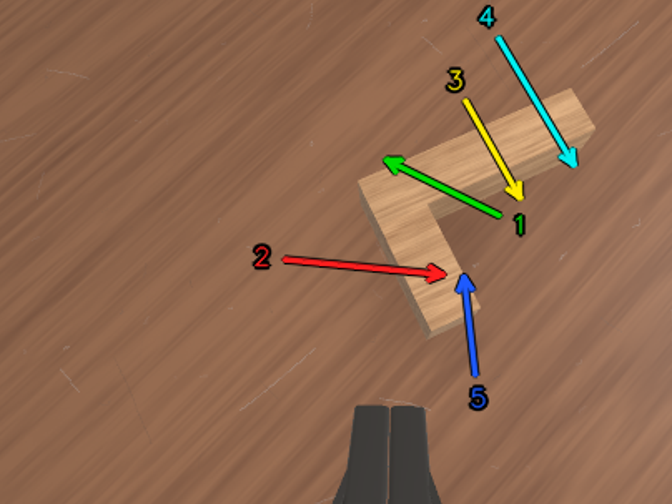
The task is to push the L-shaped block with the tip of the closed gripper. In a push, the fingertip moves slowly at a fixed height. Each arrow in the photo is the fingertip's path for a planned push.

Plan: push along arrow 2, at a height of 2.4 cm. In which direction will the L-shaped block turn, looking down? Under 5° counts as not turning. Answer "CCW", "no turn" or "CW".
CCW
